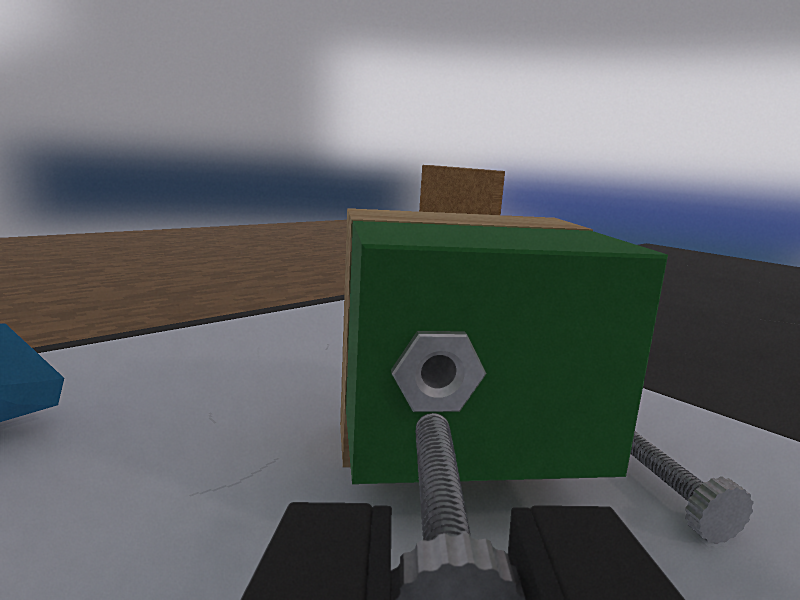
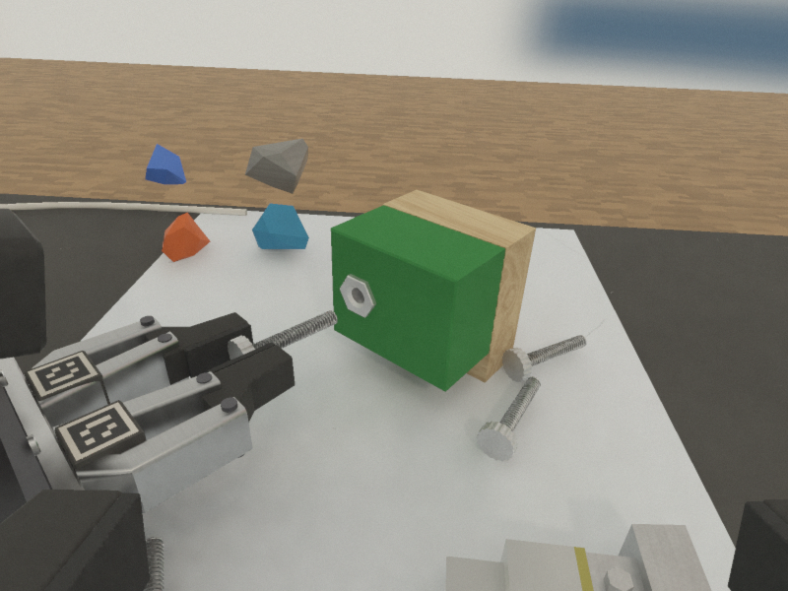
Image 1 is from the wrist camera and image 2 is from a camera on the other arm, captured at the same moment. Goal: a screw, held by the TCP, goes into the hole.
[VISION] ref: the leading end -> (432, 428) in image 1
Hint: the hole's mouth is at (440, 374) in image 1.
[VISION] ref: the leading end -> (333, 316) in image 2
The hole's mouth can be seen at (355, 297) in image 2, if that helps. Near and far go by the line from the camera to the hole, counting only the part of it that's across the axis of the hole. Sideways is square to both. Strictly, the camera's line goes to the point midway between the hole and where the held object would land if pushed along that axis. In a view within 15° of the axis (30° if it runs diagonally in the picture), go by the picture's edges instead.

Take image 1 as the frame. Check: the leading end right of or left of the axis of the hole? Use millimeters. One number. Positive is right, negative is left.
-5.2

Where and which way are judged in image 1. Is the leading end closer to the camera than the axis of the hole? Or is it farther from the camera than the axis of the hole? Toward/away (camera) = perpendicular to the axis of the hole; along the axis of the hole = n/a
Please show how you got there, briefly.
Image 1: leading end at (432, 428), hole at (440, 374)
Image 2: leading end at (333, 316), hole at (355, 297)
Let g be the gap along the axis, d the offset away from image 1's camera, and s the offset to the right in image 1
s ≈ -5.2 mm
In image 1 it looks 7.6 mm out along the axis: 0.44 g + 0.9 d + 0.05 s = 7.6
In image 2 it looks 11.4 mm out along the axis: 0.79 g + 0.18 d - 0.59 s = 11.4
Solving: g = 9.6 mm, d = 4.0 mm
Answer: Farther

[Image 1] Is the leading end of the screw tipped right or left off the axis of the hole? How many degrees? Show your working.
Leading end at (432, 428)
30 mm back along its center line: (448, 548)
If it were straight, that would be at (479, 550)
The difference has a component of 27.5 px left
At about 8.33 px/mm, that's 27.5 / 8.33 = 3.3 mm
Its back end leans asin(3.3 / 30) = 6° that way, so its leading end points right
Answer: 6° right

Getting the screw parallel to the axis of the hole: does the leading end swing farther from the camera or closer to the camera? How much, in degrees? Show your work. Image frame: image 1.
Leading end at (432, 428)
30 mm back along its center line: (448, 548)
If it were straight, that would be at (479, 550)
The difference has a component of 13.4 px closer to the camera
At about 6.8 px/mm, that's 13.4 / 6.8 = 2.0 mm
Its back end leans asin(2.0 / 30) = 4° that way, so its leading end points farther from the camera
Answer: 4° closer
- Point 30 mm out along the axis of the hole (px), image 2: (297, 330)
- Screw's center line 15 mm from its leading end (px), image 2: (301, 331)
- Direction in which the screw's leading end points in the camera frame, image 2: [0.73, -0.33, 0.60]
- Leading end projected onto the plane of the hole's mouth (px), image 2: (350, 306)
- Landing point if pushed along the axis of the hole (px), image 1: (422, 403)

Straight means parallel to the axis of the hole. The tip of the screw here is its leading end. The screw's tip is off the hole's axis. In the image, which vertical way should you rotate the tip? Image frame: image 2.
Up

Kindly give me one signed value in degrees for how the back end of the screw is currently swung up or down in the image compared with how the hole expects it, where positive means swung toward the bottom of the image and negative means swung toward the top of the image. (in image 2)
-5°

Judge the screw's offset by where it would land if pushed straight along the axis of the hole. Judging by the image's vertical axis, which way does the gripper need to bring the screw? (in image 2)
Up

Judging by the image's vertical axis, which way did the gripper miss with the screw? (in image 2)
Down
